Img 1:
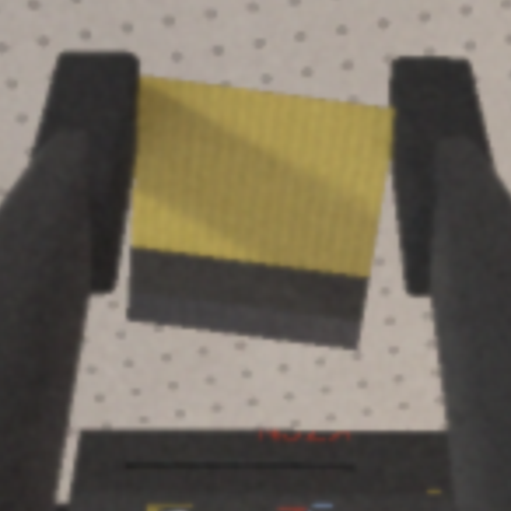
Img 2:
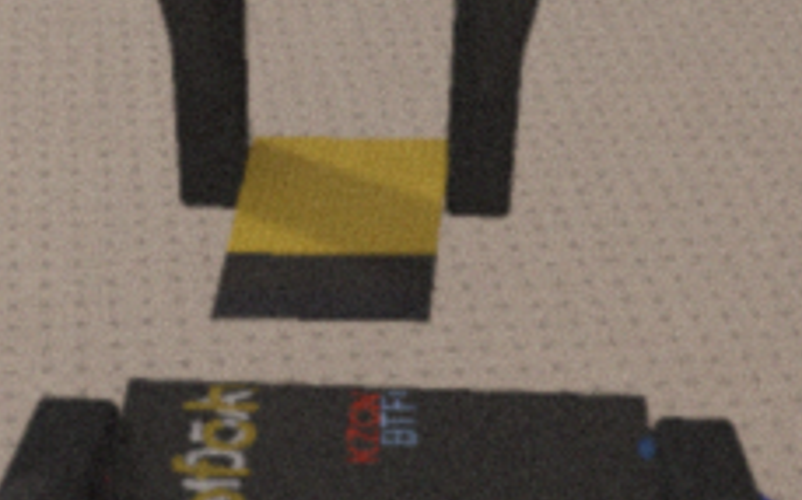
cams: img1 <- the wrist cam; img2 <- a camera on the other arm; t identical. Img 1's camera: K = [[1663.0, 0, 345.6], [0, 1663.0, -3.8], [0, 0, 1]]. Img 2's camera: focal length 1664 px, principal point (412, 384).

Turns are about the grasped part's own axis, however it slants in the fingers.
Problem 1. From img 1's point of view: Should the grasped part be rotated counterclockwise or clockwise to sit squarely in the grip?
Counterclockwise
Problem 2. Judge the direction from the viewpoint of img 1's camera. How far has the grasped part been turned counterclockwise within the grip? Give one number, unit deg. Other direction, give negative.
-5.6
